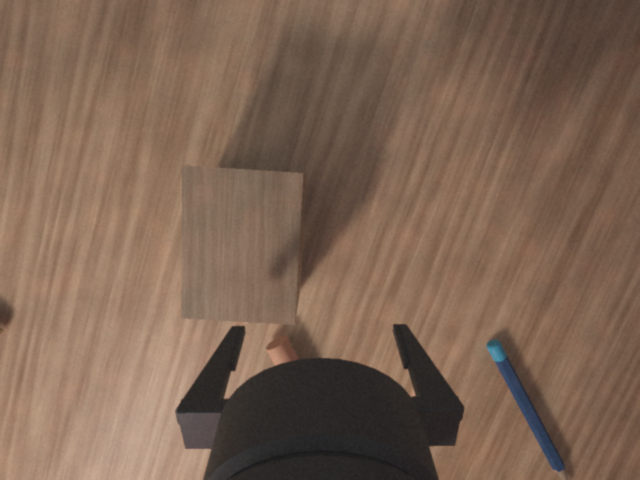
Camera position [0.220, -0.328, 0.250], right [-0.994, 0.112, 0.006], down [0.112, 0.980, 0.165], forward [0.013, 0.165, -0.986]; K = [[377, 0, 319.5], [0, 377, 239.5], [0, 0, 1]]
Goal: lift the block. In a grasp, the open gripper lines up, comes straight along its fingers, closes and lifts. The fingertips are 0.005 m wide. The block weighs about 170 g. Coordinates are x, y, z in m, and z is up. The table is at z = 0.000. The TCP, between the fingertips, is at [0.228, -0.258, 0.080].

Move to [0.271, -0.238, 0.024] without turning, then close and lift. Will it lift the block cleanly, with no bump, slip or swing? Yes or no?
No

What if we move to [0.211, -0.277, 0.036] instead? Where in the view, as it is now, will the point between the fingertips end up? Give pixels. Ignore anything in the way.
[343, 264]

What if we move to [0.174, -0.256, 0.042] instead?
[411, 295]
